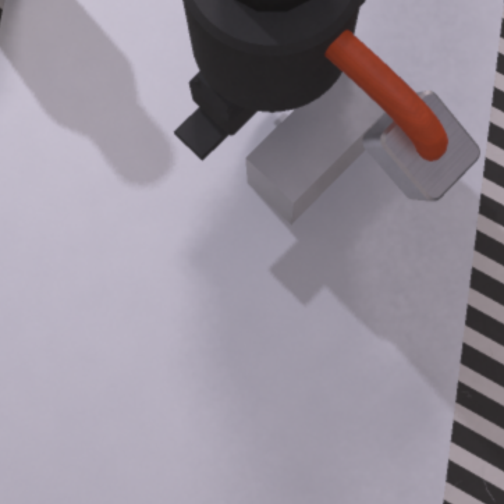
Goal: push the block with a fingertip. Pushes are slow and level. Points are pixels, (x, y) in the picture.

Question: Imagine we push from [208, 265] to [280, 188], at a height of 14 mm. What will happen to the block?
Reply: It slides along with almost no turn.
